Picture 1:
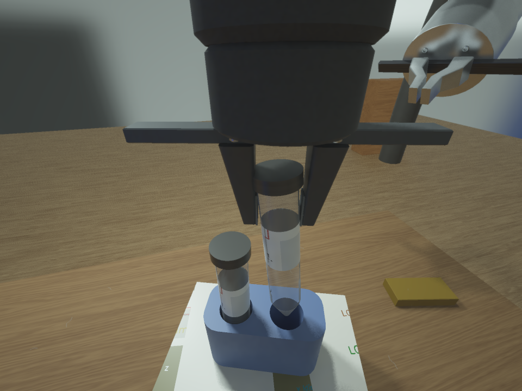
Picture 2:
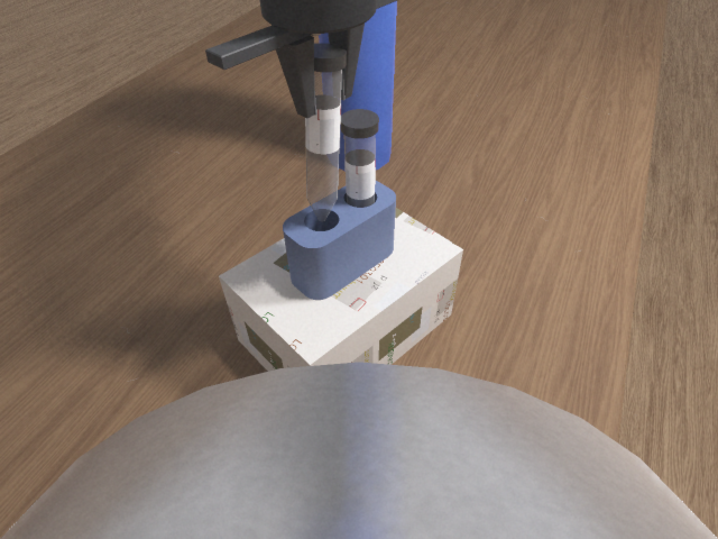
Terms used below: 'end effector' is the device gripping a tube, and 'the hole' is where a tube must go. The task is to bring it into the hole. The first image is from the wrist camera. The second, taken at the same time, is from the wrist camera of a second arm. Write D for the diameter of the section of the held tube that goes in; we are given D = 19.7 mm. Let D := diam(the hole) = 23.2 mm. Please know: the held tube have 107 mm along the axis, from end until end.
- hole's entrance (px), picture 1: [286, 312]
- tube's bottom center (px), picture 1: [286, 312]
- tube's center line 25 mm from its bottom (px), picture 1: [284, 289]
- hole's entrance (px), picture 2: [321, 219]
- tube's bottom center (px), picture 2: [321, 219]
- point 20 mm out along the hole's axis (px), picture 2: [319, 195]
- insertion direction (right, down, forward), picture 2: [0.01, 0.70, 0.71]
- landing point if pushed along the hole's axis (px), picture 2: [321, 219]
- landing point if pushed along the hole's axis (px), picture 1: [286, 312]
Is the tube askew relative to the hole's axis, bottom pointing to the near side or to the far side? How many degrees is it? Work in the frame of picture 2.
near side, 3.5°
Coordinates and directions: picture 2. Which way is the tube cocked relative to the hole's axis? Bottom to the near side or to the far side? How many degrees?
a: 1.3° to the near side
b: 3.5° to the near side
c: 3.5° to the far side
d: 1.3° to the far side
b
